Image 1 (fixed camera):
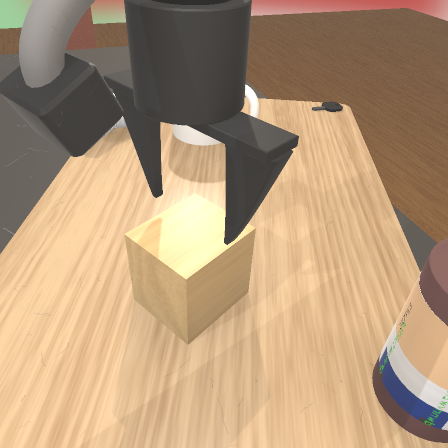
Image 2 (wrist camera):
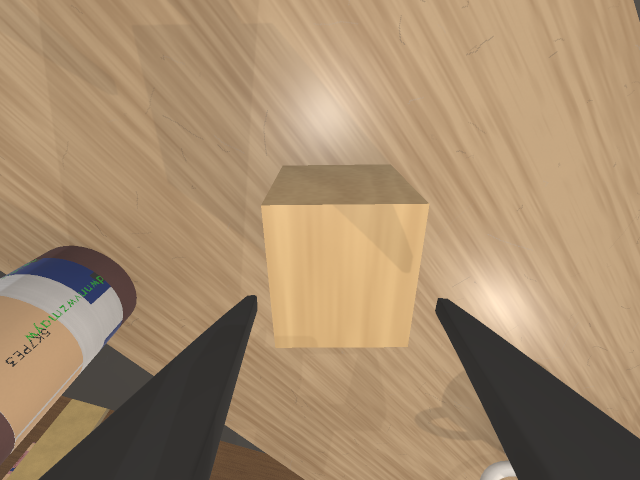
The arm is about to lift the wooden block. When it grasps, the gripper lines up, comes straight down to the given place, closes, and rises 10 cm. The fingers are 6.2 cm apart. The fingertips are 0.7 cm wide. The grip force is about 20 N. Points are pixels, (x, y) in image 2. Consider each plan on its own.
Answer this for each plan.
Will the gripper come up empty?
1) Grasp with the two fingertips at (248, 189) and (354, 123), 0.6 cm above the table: Yes.
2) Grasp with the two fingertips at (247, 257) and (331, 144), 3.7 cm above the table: Yes.
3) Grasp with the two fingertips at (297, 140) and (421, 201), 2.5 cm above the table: Yes.
